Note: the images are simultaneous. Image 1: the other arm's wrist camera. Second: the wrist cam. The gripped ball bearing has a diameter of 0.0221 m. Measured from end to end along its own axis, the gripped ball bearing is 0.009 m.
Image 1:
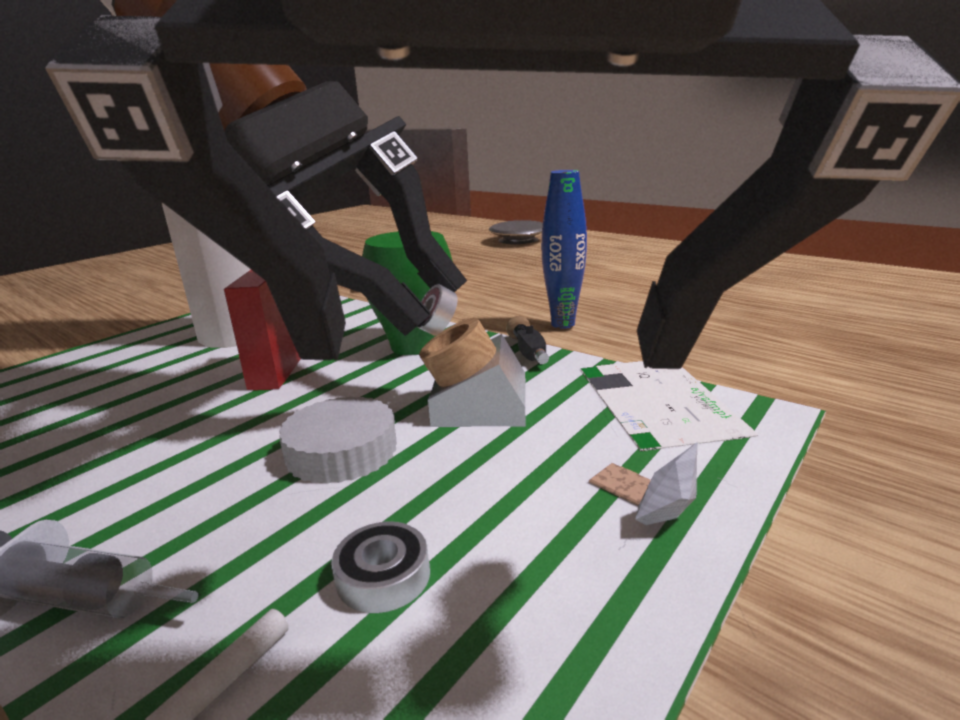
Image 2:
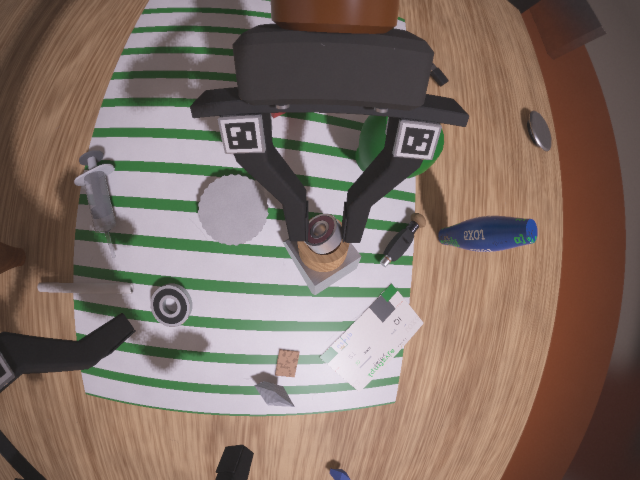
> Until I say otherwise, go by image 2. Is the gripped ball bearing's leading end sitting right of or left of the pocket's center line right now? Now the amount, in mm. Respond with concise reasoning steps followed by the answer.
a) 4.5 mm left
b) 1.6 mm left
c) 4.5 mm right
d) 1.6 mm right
Leading end at (326, 237), pocket at (323, 238)
Gap along the axis ≈ 11.8 mm
Pushed straight in, it lands at (325, 245)
Its miss has a component of 2.5 px right
Scale that way ≈ 1.6 px/mm
Offset = 2.5 / 1.6 = 1.6 mm
Final answer: d
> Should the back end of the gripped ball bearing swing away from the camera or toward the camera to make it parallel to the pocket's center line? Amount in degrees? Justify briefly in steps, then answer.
Leading end at (326, 237)
10 mm back along its center line: (318, 227)
If it were straight, that would be at (326, 229)
The difference has a component of 1.9 px away from the camera
At about 1.6 px/mm, that's 1.9 / 1.6 = 1.2 mm
Its back end leans asin(1.2 / 10) = 7° that way, so its leading end points toward the camera
Final answer: toward, 7 degrees
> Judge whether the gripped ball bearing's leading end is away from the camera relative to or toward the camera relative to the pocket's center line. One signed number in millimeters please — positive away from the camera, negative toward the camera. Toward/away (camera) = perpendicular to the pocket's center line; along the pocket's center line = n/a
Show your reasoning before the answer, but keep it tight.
Image 2: leading end at (326, 237), pocket at (323, 238)
Image 1: leading end at (443, 313), pocket at (448, 337)
Let g be the gap along the axis, d the offset away from image 2's camera, and s the offset to the right in image 2
s ≈ 1.6 mm
In image 2 it looks 0.9 mm out along the axis: 0.43 g + 0.9 d - 0.01 s = 0.9
In image 1 it looks 10.6 mm out along the axis: 0.96 g + 0.21 d + 0.15 s = 10.6
Solving: g = 11.8 mm, d = -4.6 mm
Final answer: -4.6
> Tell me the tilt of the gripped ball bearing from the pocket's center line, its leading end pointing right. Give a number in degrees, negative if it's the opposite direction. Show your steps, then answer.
Leading end at (326, 237)
10 mm back along its center line: (318, 227)
If it were straight, that would be at (326, 229)
The difference has a component of 8.8 px left
At about 1.81 px/mm, that's 8.8 / 1.81 = 4.9 mm
Its back end leans asin(4.9 / 10) = 29° that way, so its leading end points right
Final answer: 29
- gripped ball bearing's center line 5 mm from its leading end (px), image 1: (434, 309)
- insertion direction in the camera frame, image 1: [0.51, 0.80, 0.32]
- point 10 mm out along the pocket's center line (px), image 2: (323, 231)
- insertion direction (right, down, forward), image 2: [-0.01, 0.43, 0.90]
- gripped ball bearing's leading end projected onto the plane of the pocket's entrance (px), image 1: (456, 334)
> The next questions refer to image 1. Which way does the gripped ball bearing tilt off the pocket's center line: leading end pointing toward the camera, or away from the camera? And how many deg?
away, 13 degrees
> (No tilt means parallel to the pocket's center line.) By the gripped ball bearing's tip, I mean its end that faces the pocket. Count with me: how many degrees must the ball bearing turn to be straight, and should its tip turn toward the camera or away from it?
13 degrees, toward the camera.
